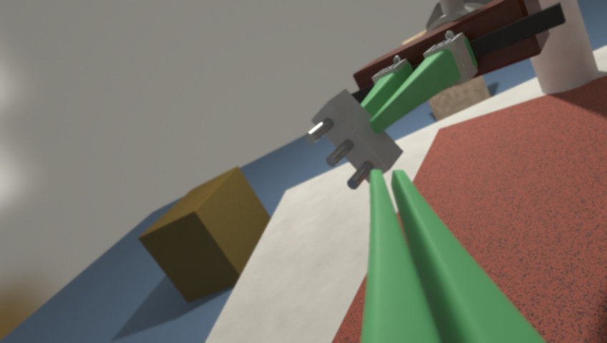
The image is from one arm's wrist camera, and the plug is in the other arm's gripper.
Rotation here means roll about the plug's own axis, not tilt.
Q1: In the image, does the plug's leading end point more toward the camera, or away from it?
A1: Toward

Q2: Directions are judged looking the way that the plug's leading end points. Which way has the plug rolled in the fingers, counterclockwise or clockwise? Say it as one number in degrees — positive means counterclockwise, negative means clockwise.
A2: -19.0

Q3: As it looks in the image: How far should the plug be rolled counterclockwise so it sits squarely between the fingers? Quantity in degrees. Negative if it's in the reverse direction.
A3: -19.0
